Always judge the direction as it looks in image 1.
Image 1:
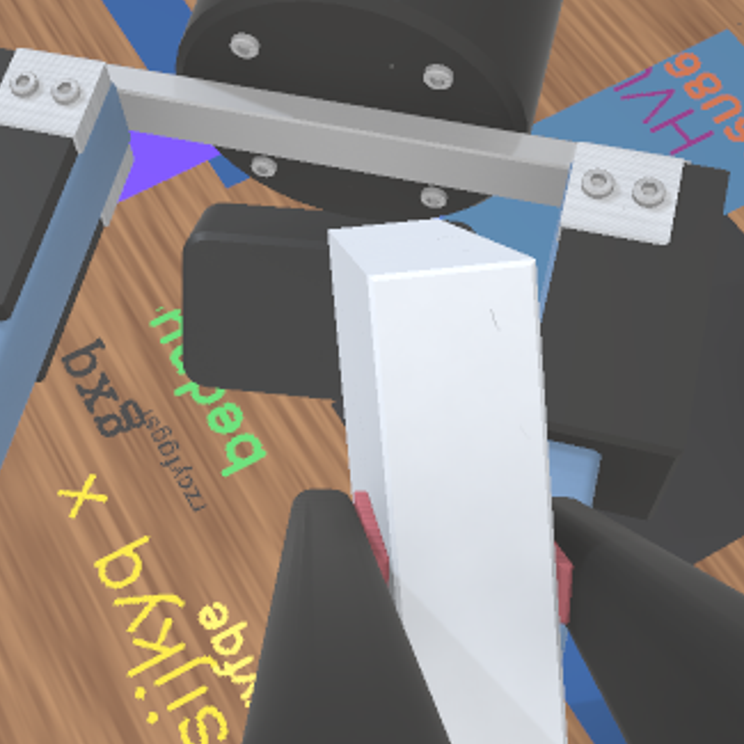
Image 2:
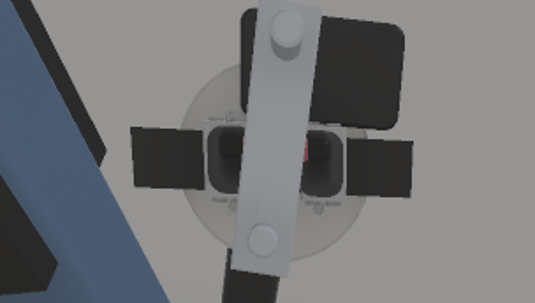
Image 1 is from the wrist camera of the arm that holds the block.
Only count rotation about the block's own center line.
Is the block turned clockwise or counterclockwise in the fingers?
counterclockwise

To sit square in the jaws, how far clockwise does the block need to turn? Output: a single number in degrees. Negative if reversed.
7.7
